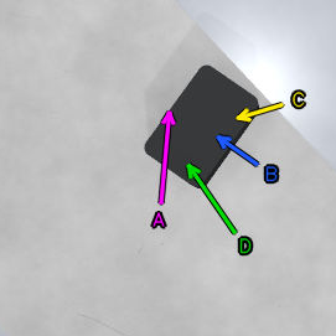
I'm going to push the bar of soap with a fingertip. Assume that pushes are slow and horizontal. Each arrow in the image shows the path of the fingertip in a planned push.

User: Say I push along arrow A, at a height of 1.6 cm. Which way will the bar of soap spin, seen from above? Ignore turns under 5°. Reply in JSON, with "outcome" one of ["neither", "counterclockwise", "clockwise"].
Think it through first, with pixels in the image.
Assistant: The push goes from [161, 202] to [169, 113].
In the image, it goes mostly up.
The center of mass is at [203, 127].
The push's line passes left of the center of mass.
Pushing up, left of the center of mass, turns it clockwise.
Answer: {"outcome": "clockwise"}
